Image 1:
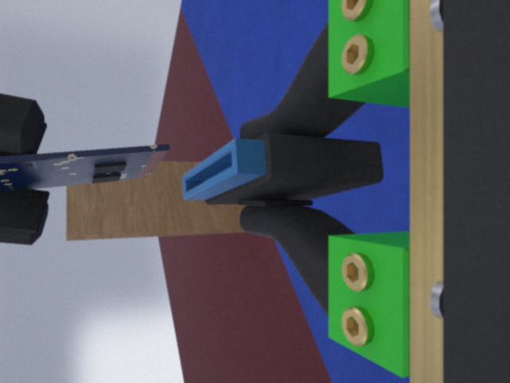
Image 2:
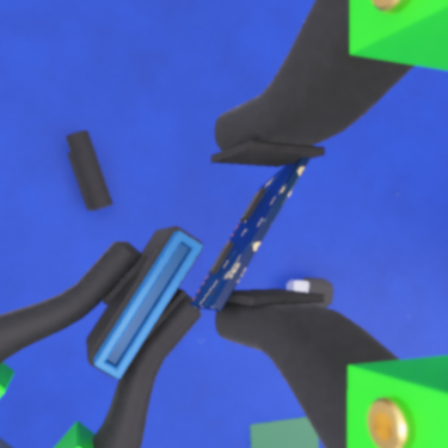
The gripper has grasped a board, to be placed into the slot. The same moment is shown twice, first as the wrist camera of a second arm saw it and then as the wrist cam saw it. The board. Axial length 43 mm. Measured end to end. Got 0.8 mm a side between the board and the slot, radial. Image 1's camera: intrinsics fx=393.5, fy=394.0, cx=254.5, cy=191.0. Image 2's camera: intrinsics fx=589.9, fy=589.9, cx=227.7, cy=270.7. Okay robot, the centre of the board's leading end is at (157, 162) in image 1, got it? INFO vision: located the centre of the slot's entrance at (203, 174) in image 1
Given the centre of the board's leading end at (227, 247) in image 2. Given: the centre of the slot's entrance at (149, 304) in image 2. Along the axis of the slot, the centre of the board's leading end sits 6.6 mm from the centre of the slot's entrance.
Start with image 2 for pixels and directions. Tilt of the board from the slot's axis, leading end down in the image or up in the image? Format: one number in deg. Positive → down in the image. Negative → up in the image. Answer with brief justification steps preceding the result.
Leading end at (227, 247)
30 mm back along its center line: (251, 233)
If it were straight, that would be at (265, 247)
The difference has a component of 13.8 px up in the image
At about 5.1 px/mm, that's 13.8 / 5.1 = 2.7 mm
Its rear end leans asin(2.7 / 30) = 5° that way, so its leading end points down in the image
Final answer: 5

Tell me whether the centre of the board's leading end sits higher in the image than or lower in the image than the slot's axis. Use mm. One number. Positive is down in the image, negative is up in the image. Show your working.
Leading end at (227, 247), slot at (149, 304)
Gap along the axis ≈ 6.6 mm
Pushed straight in, it lands at (221, 247)
Its miss has a component of 56.3 px up in the image
Scale that way ≈ 3.94 px/mm
Offset = 56.3 / 3.94 = 14.3 mm
Final answer: -14.3

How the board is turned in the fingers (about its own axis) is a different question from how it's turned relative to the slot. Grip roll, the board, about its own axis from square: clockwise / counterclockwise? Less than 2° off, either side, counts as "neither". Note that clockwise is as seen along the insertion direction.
clockwise

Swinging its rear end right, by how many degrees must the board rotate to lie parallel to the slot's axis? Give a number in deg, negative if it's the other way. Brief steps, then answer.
Leading end at (227, 247)
30 mm back along its center line: (251, 233)
If it were straight, that would be at (265, 247)
The difference has a component of 12.8 px left
At about 4.87 px/mm, that's 12.8 / 4.87 = 2.6 mm
Its rear end leans asin(2.6 / 30) = 5° that way, so its leading end points right
Final answer: 5

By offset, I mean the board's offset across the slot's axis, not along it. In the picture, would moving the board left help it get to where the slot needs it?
Yes

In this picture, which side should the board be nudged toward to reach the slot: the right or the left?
It should be nudged toward the left.

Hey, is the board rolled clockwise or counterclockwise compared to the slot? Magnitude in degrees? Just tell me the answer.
1° counterclockwise

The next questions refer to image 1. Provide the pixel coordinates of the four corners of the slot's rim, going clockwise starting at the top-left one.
(184, 180), (230, 150), (231, 165), (184, 191)

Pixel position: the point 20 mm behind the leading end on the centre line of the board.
(84, 169)

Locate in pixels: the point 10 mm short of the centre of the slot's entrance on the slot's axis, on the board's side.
(163, 173)

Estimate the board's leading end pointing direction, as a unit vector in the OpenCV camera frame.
[0.90, -0.13, 0.43]

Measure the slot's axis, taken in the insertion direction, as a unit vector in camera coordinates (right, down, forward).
[0.90, 0.00, 0.44]

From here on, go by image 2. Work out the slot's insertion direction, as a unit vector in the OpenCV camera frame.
[-0.25, -0.04, 0.97]

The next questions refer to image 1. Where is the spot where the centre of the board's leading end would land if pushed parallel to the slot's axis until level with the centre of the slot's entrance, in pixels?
(179, 163)
